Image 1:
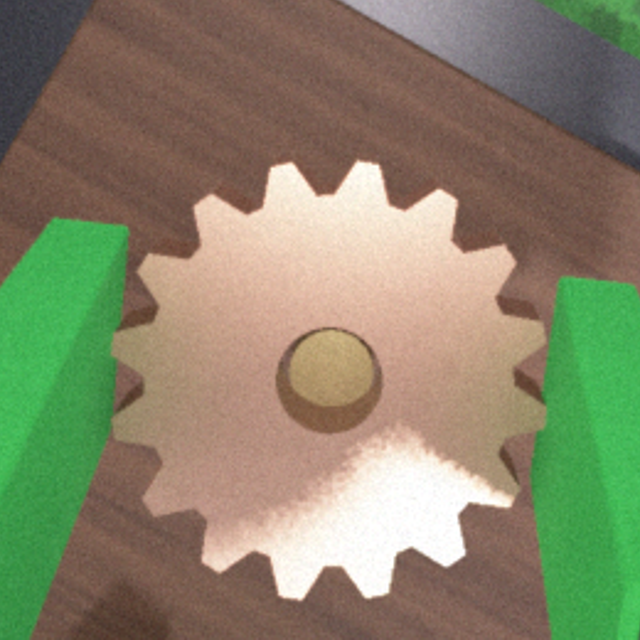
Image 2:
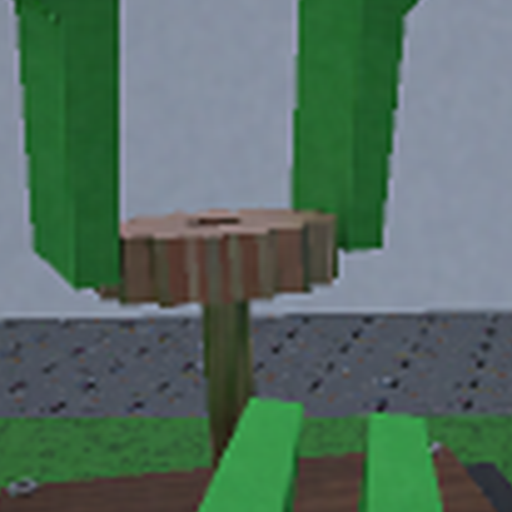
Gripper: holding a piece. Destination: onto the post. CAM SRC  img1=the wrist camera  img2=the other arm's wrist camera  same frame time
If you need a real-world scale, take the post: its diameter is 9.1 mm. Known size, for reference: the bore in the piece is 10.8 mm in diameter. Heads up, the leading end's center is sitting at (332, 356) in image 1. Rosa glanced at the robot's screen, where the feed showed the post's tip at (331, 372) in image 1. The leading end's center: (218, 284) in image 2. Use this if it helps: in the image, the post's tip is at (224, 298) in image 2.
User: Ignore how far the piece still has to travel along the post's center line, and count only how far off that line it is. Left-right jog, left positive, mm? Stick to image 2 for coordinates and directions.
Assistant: -1.0 mm

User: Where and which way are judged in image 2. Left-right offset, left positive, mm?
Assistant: 1.0 mm

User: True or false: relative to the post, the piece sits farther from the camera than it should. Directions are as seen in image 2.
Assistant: True

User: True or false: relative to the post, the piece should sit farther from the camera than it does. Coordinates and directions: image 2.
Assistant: False

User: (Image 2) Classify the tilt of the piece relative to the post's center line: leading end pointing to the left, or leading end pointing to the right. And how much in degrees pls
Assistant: 0°
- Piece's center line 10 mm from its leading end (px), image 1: (329, 377)
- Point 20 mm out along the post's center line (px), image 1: (326, 416)
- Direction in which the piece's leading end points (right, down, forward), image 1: [-0.02, -0.01, 1.00]
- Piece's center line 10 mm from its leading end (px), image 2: (214, 230)
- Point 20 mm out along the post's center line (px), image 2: (217, 189)
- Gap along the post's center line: 0.0023 m
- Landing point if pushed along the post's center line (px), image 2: (219, 296)
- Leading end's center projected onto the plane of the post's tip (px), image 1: (332, 352)
